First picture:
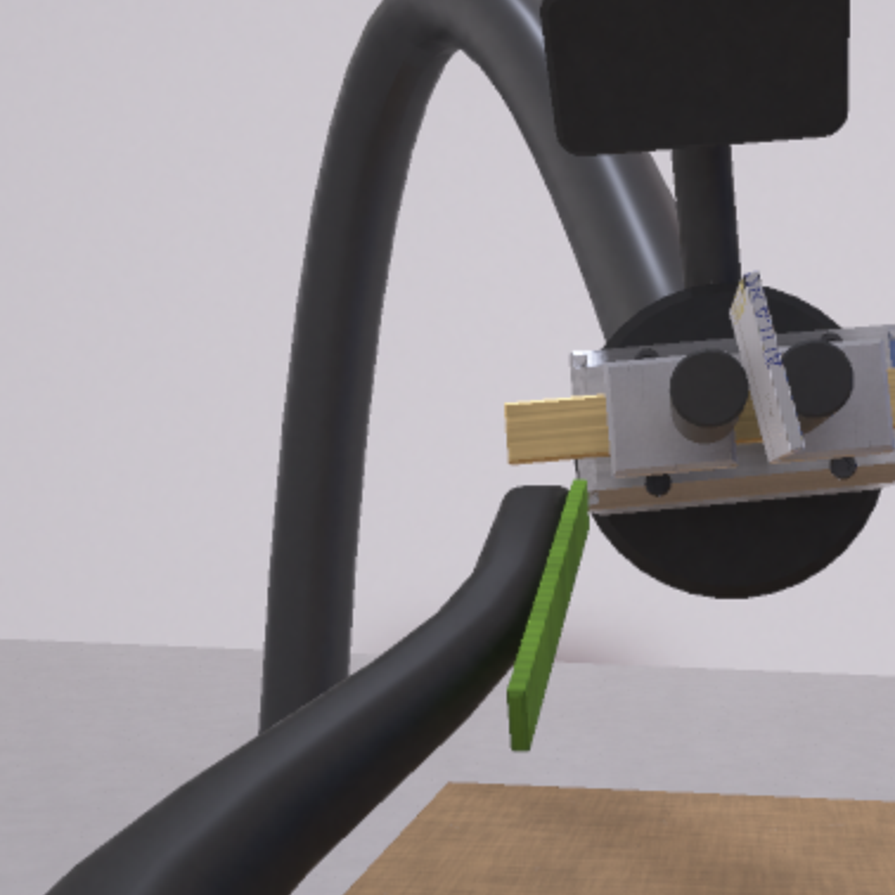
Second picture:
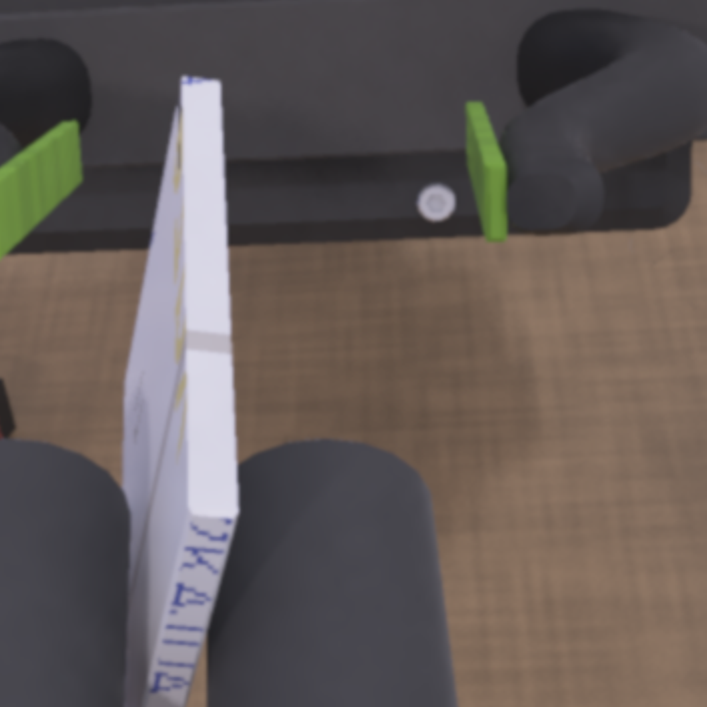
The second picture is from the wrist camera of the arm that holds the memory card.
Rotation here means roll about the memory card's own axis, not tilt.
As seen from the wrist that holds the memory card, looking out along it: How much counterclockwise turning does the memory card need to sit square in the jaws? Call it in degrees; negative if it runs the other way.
9
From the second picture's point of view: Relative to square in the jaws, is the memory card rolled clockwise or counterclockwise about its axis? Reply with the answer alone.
Clockwise
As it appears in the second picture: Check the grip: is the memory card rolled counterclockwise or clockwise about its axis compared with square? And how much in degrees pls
Clockwise, 9 deg
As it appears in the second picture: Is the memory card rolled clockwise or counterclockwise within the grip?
Clockwise
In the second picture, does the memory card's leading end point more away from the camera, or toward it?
Away
